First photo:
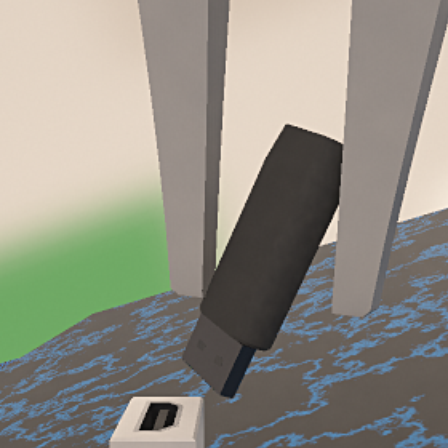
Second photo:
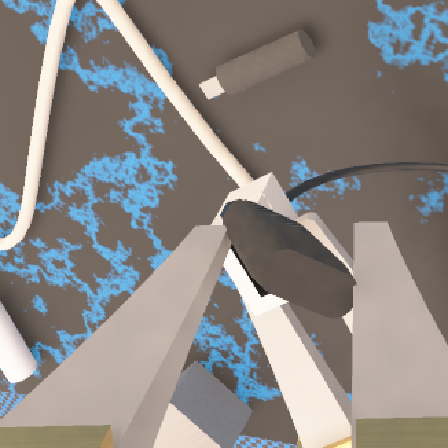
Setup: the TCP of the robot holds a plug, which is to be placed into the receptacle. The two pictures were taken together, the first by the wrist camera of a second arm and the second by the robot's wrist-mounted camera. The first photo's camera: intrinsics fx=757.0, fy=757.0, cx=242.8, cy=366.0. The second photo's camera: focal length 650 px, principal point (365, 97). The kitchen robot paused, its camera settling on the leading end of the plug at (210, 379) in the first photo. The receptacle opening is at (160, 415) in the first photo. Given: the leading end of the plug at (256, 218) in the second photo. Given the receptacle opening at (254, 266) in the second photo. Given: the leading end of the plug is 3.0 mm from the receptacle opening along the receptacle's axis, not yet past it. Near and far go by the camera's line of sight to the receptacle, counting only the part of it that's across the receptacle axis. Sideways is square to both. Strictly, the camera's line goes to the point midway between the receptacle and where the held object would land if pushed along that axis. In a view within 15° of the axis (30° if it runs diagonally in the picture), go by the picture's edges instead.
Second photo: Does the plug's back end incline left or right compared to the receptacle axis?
Right
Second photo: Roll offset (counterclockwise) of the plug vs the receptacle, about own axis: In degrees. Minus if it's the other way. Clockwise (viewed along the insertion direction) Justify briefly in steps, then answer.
Across its tip, its midline runs from (251, 228) to (261, 208)
Matched to the receptacle, that would run from (246, 224) to (266, 212)
So it's rolled about 32° counterclockwise
=> 32
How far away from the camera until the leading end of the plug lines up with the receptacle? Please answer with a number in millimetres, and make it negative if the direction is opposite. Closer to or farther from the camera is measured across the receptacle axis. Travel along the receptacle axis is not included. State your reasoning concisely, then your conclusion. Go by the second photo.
The second photo: tip at (256, 218), receptacle at (254, 266)
The first photo: tip at (210, 379), receptacle at (160, 415)
Let g be the gap along the axis, d the offset away from the second photo's camera, and s the offset to the right in the second photo
s ≈ -3.3 mm
In the second photo it looks -8.8 mm out along the axis: 0.51 g + 0.86 d + 0.02 s = -8.8
In the first photo it looks 5.6 mm out along the axis: 0.96 g - 0.16 d - 0.25 s = 5.6
Solving: g = 3.0 mm, d = -11.9 mm
=> 11.9
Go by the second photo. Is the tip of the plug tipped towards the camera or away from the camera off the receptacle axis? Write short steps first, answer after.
Tip at (256, 218)
30 mm back along its center line: (291, 261)
If it were straight, that would be at (219, 301)
The difference has a component of 53.6 px towards the camera
At about 5.7 px/mm, that's 53.6 / 5.7 = 9.4 mm
Its back end leans asin(9.4 / 30) = 18° that way, so its tip points away from the camera
=> Away
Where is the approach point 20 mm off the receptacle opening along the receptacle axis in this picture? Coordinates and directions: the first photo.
(157, 283)
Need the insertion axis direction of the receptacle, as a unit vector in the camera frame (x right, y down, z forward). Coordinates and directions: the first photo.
[0.00, 0.97, 0.23]
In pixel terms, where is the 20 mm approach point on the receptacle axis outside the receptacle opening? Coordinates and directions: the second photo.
(232, 321)
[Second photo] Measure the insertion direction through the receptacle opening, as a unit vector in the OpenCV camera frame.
[0.03, -0.25, 0.97]
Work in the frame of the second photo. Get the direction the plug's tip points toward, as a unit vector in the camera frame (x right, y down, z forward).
[-0.34, -0.05, 0.94]
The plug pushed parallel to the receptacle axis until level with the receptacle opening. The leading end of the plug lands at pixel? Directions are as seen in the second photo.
(259, 212)
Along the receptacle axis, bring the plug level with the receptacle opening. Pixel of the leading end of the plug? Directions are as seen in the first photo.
(210, 397)
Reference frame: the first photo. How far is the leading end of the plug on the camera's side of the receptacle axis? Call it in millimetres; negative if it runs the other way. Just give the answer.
-9.6
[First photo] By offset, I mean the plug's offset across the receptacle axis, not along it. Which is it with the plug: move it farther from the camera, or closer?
Move it closer to the camera, 9.6 mm.
